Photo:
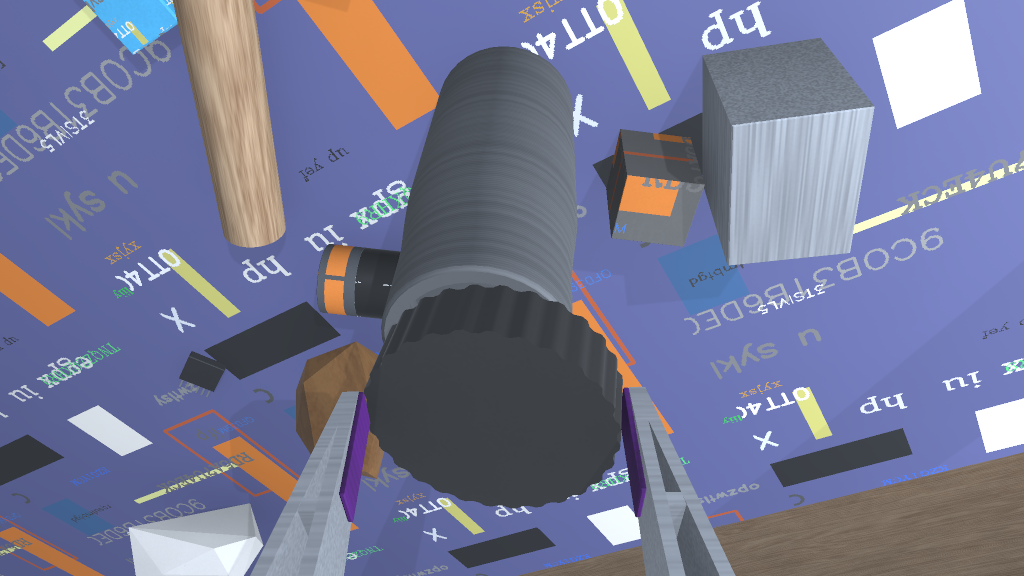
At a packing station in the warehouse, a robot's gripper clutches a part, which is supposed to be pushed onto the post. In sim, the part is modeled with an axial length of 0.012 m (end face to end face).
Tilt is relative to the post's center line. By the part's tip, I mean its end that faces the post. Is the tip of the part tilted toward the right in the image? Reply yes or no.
yes

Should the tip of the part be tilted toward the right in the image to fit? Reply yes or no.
no

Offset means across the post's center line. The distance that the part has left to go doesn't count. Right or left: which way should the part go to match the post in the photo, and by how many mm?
Left, 5.6 mm

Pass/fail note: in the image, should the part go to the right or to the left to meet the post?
To the left

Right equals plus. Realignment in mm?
-5.6 mm

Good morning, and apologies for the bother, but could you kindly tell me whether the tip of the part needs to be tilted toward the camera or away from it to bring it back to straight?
Toward

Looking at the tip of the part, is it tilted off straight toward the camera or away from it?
Away

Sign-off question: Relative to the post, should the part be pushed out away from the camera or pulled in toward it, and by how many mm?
Out away from the camera, 3.1 mm

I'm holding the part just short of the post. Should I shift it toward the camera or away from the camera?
I should shift it away from the camera.

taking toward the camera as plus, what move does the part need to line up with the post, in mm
-3.1 mm
